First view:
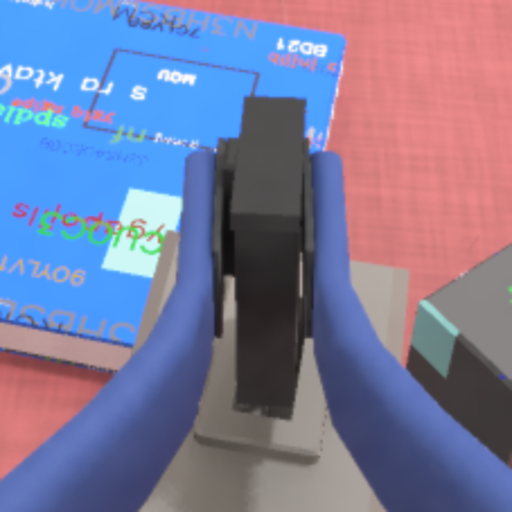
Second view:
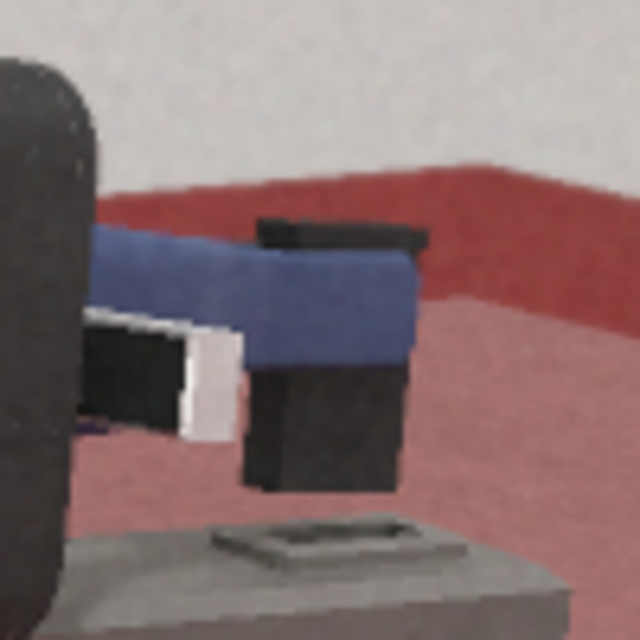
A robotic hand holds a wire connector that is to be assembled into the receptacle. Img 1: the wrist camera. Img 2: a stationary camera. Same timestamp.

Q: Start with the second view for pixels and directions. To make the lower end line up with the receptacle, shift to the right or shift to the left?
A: Right
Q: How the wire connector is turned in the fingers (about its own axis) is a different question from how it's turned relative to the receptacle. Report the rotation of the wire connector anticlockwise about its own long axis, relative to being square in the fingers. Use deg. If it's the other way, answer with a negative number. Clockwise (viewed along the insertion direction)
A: -3
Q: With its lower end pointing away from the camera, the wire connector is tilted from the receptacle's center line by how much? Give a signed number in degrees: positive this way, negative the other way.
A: -6
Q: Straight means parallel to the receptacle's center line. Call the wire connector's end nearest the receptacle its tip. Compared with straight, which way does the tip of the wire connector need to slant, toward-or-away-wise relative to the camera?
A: Away from the camera
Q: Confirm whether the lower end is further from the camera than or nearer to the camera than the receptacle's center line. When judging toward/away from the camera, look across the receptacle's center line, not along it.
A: Nearer
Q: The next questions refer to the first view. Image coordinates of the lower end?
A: [269, 347]
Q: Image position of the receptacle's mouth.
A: [273, 352]
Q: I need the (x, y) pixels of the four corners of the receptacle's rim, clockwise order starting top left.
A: [256, 289], [311, 298], [291, 421], [231, 410]
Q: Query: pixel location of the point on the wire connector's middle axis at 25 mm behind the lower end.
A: [270, 155]
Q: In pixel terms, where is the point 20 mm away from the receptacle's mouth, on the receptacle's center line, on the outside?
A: [287, 220]
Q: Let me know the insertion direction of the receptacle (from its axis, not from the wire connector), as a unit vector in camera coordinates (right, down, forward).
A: [-0.05, 0.80, 0.59]
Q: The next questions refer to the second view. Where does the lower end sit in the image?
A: [318, 490]
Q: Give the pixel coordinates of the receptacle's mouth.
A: [340, 532]
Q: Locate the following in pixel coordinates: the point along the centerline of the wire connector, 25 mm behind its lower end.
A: [343, 227]
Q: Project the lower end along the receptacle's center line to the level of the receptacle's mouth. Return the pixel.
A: [315, 533]
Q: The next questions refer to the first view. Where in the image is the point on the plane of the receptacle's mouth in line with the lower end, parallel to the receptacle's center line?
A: [266, 373]
